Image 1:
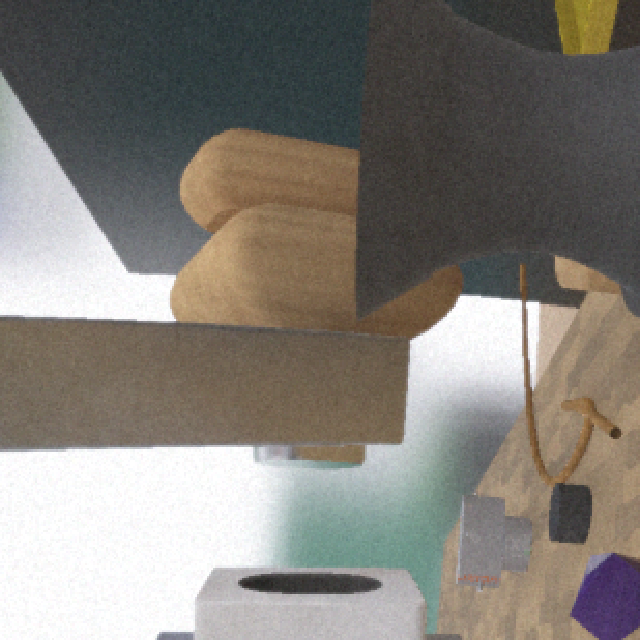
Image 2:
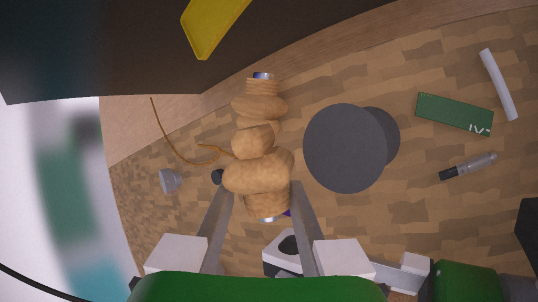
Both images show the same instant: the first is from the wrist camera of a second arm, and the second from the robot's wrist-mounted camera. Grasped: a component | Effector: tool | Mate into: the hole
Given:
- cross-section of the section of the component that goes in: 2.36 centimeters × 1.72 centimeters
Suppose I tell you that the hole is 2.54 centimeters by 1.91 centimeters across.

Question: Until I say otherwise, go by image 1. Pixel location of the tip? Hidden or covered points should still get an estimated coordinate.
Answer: [308, 464]
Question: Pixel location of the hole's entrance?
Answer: [310, 583]
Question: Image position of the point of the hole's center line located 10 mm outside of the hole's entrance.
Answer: [311, 530]
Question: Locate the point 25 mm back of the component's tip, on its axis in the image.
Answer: [309, 345]
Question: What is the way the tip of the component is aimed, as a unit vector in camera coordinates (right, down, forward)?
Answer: [-0.01, 1.00, -0.04]
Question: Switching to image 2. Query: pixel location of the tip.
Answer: [270, 215]
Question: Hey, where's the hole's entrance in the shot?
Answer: [293, 244]
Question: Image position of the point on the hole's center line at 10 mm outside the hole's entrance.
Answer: [294, 233]
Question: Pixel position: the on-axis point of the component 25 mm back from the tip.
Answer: [264, 185]
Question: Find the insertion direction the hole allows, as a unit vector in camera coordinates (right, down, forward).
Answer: [0.04, 0.97, 0.23]
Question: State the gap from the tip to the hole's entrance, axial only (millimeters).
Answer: 20.9
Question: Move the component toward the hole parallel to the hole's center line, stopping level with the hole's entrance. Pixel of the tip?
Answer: [271, 237]
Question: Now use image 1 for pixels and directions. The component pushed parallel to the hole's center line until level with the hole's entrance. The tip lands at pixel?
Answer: [307, 564]
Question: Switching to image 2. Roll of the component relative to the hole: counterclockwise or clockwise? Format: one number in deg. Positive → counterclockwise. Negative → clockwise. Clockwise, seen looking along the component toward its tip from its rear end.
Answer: 23.2
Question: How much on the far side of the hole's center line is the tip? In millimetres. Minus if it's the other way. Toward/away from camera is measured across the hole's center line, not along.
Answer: 9.4
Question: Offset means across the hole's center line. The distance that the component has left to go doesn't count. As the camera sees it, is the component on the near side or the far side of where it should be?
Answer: the far side
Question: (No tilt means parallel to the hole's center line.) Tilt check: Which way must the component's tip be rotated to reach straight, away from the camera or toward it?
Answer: The tip must be rotated 4.7° away from the camera.
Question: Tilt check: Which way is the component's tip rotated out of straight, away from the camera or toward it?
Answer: The tip is rotated 4.7° toward the camera.
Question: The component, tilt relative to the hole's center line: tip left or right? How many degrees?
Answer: 7.9 degrees right
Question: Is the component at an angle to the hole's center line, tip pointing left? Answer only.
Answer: no
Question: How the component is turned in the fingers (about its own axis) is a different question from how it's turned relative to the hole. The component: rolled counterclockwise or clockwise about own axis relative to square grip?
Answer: clockwise
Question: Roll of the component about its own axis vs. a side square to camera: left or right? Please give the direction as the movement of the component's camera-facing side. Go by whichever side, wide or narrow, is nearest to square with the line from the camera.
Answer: left
